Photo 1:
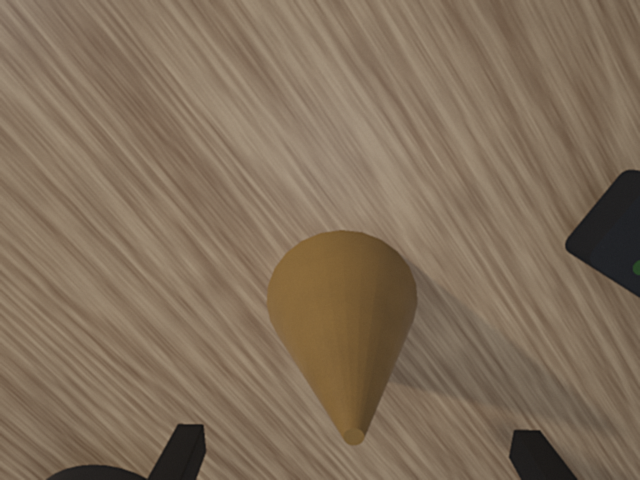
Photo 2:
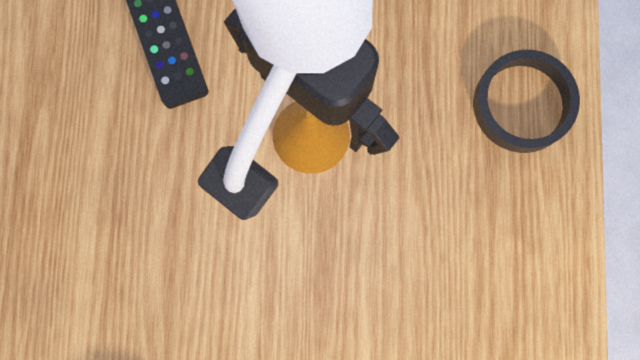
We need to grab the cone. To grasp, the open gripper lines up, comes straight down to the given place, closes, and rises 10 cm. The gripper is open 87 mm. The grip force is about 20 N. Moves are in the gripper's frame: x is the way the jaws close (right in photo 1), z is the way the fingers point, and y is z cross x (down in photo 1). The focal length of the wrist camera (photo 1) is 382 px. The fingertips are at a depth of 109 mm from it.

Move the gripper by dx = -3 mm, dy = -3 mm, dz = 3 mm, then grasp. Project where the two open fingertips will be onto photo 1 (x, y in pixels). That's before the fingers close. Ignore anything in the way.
(196, 421) and (497, 426)

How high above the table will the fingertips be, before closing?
78 mm

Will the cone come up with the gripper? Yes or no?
Yes

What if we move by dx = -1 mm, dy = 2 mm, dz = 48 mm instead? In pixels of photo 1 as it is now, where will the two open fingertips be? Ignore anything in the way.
(239, 350) and (452, 353)

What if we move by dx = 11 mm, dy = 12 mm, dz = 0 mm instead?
(245, 472) and (541, 478)

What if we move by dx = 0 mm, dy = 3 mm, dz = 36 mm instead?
(234, 369) and (465, 372)

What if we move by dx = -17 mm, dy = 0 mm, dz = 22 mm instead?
(174, 387) and (429, 391)

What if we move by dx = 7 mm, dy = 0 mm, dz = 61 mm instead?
(263, 329) and (461, 332)

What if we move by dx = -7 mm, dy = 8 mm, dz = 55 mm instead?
(229, 353) and (431, 356)
